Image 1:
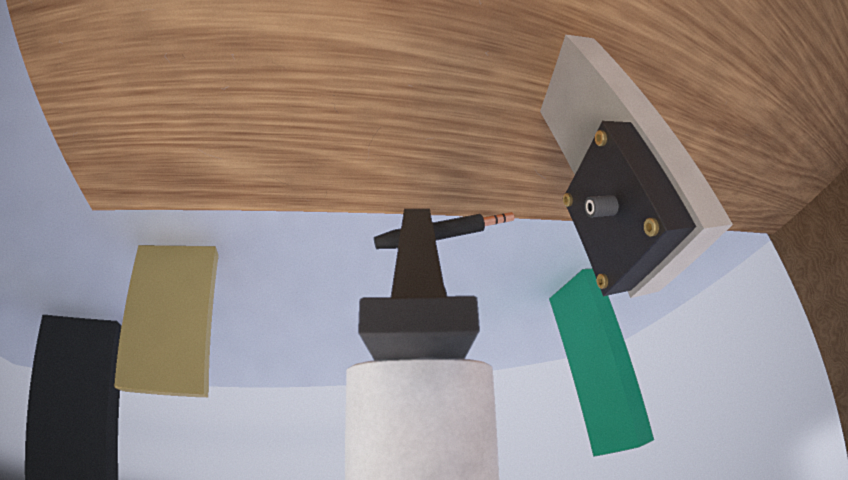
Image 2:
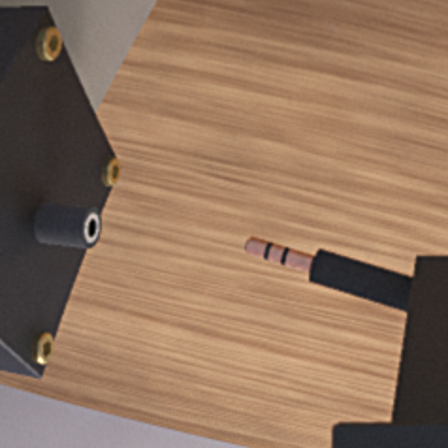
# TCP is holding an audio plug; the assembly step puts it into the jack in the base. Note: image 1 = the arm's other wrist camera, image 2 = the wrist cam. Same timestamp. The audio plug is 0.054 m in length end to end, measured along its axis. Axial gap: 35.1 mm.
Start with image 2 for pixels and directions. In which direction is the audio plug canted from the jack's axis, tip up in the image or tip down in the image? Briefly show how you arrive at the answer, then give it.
Tip at (247, 244)
30 mm back along its center line: (395, 290)
If it were straight, that would be at (401, 264)
The difference has a component of 26.4 px down in the image
At about 5.38 px/mm, that's 26.4 / 5.38 = 4.9 mm
Its rear end leans asin(4.9 / 30) = 9° that way, so its tip points up in the image
Answer: up
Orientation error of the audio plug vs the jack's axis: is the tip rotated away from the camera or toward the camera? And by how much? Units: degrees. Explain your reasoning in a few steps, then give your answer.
If it were straight, the audio plug would be seen about 74° from end-on
It's seen about 73° from end-on
Its rear end leans 74 - 73 = 1° toward the camera, so its tip points away from the camera
Answer: away, 1 degree
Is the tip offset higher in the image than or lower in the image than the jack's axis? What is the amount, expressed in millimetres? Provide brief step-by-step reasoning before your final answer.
Tip at (247, 244), jack at (91, 227)
Gap along the axis ≈ 35.1 mm
Pushed straight in, it lands at (89, 225)
Its miss has a component of 2.6 px up in the image
Scale that way ≈ 4.89 px/mm
Offset = 2.6 / 4.89 = 0.5 mm
Answer: higher, 0.5 mm
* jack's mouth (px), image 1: (590, 207)
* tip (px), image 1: (513, 216)
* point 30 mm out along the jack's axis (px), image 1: (525, 212)
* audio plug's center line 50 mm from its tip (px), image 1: (386, 240)
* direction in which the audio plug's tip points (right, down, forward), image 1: [0.94, -0.19, 0.28]
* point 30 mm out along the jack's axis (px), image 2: (224, 244)
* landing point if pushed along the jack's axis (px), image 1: (588, 209)
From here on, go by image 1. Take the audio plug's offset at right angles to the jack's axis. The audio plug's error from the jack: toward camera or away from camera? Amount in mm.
Away from camera, 1.1 mm.
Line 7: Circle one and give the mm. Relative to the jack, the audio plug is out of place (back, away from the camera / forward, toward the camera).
Back, away from the camera, 1.1 mm
